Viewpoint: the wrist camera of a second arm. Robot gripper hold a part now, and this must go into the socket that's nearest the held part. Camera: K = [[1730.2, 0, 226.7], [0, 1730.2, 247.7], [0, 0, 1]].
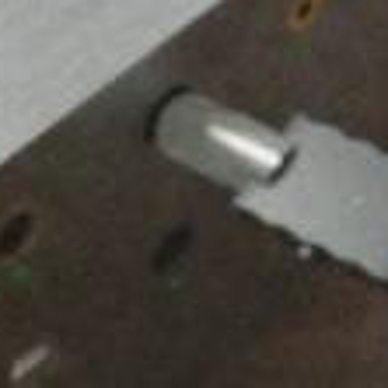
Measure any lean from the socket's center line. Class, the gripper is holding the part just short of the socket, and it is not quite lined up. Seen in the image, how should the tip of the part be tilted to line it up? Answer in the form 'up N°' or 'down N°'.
up 6°
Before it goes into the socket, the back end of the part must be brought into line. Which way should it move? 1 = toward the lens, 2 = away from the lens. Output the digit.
2
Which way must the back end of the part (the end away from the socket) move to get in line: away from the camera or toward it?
Away from the camera
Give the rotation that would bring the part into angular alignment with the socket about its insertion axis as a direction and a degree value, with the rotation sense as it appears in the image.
clockwise 23 deg
